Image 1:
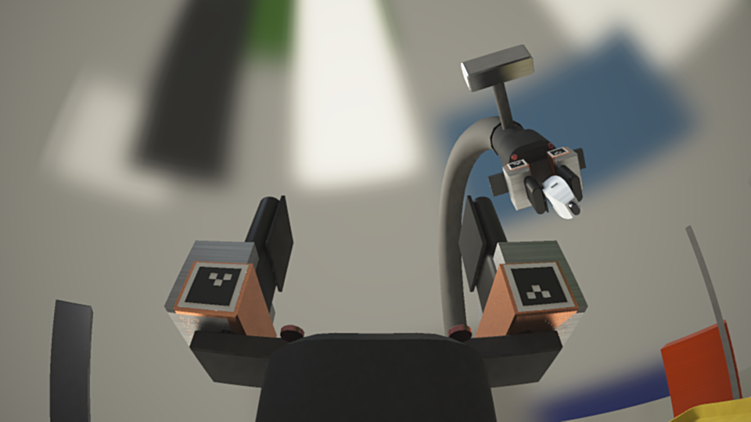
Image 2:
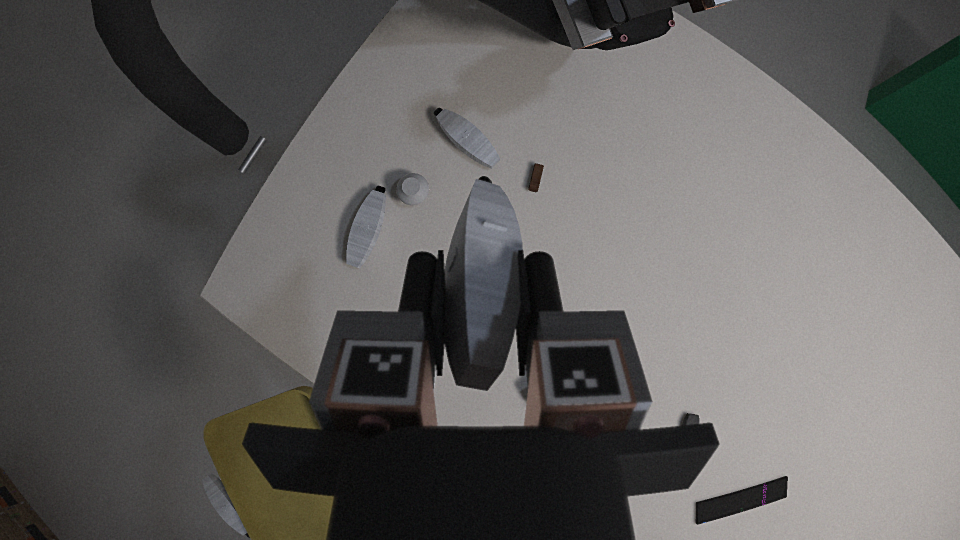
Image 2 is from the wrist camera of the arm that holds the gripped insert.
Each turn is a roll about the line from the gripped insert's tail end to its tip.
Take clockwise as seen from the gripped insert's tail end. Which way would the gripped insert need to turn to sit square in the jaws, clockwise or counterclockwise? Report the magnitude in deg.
19 degrees counterclockwise
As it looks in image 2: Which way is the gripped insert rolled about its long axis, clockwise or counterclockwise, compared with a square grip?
Clockwise
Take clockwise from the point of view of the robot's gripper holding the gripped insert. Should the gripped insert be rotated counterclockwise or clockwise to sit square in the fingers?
Counterclockwise
